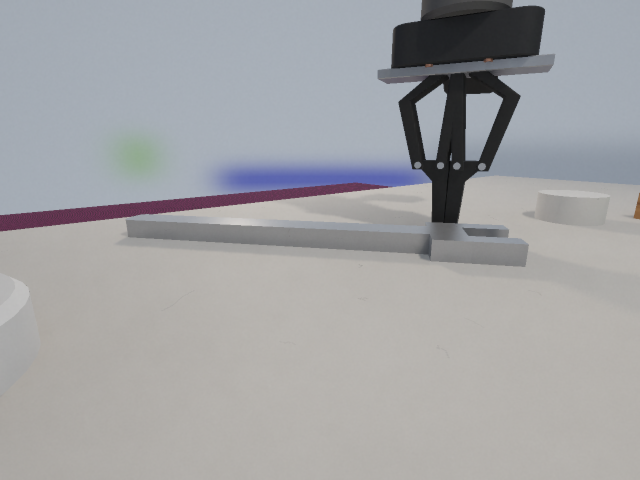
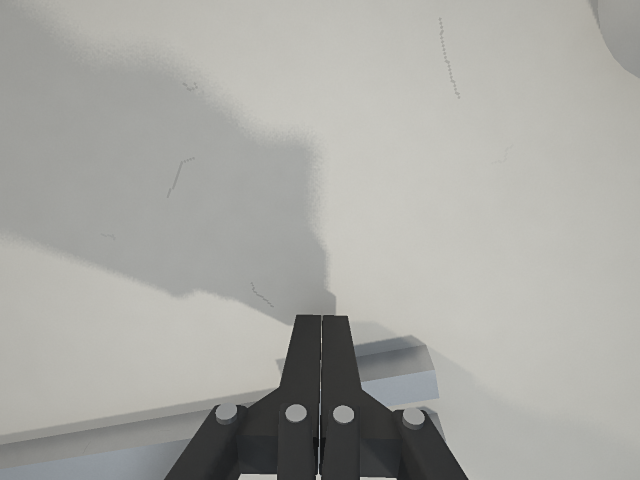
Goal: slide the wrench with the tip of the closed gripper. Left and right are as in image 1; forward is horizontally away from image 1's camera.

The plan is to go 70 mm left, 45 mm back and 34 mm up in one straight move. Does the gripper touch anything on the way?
No.
